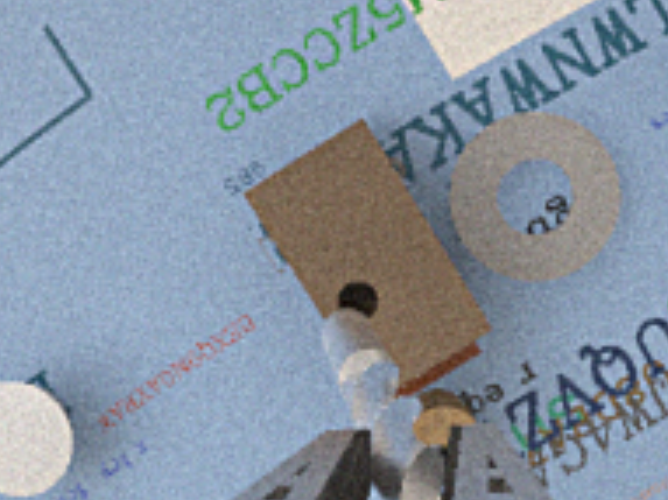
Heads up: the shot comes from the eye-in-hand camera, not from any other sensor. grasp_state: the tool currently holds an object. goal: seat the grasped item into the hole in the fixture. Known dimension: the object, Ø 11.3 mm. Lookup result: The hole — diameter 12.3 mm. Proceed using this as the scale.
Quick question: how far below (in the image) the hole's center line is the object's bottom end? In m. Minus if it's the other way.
-0.0048

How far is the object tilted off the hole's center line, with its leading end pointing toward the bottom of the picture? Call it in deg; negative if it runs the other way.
1

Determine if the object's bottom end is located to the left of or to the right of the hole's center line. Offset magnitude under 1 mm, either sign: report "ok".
Left

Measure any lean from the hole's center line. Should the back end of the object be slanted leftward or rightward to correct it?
It should be slanted leftward.
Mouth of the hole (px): [357, 301]
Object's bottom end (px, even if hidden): [346, 332]
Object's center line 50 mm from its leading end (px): [367, 376]
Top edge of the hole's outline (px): [357, 280]
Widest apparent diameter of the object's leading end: 40 px
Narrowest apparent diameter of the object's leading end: 38 px

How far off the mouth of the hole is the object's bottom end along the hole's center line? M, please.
Hard to tell from nearly end-on: roughly 0.0630 to 0.0970 m. A side view would help.
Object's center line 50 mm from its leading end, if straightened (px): [341, 382]
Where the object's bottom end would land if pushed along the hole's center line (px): [351, 285]
